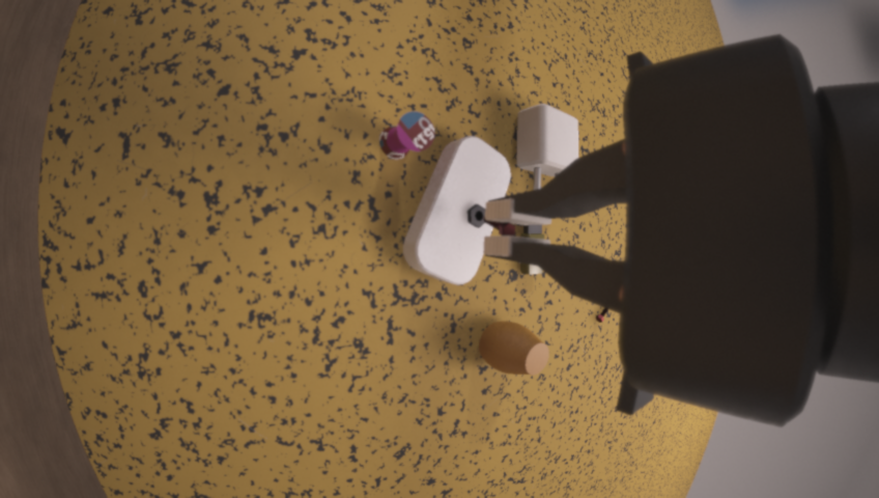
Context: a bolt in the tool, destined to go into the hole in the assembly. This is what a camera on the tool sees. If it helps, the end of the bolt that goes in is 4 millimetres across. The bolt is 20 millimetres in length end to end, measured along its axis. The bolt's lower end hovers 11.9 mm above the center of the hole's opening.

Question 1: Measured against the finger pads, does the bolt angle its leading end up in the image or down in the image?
up
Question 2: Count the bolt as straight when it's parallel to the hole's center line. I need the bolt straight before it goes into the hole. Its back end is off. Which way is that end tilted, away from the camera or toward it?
Toward the camera.
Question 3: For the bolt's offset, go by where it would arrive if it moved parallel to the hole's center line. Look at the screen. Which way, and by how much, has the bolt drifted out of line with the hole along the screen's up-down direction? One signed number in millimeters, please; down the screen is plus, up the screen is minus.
+1.6 mm
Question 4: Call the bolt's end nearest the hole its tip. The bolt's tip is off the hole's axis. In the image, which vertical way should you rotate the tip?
Down
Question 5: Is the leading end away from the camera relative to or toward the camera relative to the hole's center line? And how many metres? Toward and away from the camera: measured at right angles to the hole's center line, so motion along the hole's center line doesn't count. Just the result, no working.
toward, 0.0045 m
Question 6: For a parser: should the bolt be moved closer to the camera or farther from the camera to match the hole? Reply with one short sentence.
It should be moved farther from the camera.
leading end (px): (487, 219)
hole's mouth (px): (479, 215)
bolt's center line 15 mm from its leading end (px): (503, 227)
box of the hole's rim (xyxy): [474, 210, 483, 221]
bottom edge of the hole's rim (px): (479, 221)
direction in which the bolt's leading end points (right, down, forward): [-0.33, -0.31, 0.89]
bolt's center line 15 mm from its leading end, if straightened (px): (509, 218)
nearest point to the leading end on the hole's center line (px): (494, 215)
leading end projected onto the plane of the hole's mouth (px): (471, 219)
